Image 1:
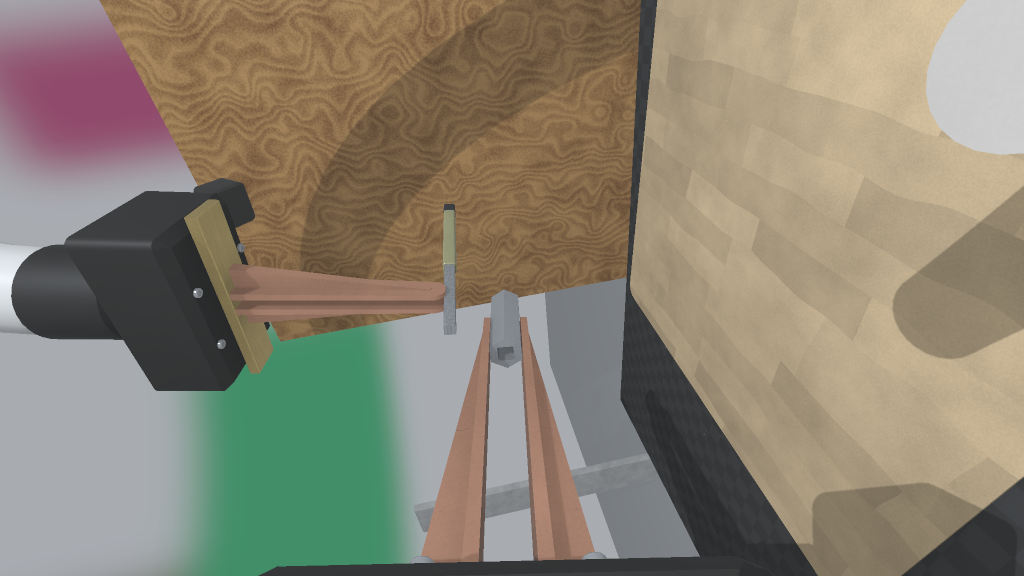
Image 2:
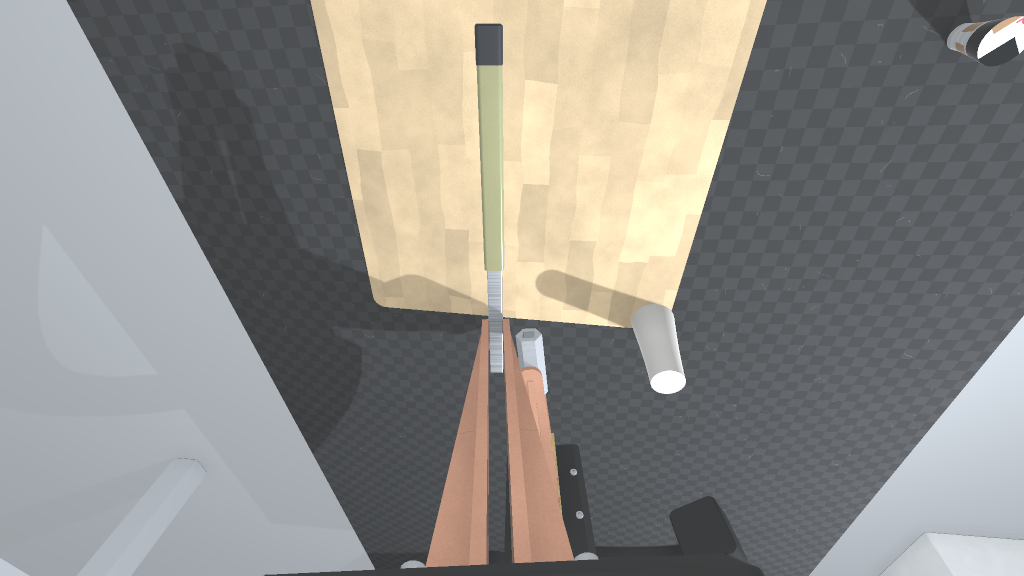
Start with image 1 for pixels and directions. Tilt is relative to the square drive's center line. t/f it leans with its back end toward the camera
true
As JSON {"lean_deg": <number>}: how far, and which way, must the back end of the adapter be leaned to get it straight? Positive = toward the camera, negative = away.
{"lean_deg": -7}
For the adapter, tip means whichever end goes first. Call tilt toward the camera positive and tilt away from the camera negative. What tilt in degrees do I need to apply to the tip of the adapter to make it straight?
+7°
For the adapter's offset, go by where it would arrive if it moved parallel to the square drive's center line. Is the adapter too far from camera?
No
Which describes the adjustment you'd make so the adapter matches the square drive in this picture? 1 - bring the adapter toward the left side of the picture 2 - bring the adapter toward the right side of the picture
1
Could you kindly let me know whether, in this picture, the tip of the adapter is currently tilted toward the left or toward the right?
The tip is tilted toward the right.
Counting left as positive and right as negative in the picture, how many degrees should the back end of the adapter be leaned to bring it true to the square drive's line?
-6°
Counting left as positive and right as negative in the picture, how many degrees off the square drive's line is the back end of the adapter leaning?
6°
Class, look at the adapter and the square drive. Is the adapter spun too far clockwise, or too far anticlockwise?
anticlockwise
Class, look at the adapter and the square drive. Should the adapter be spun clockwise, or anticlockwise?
clockwise
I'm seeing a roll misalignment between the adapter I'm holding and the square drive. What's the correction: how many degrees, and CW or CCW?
5° CW
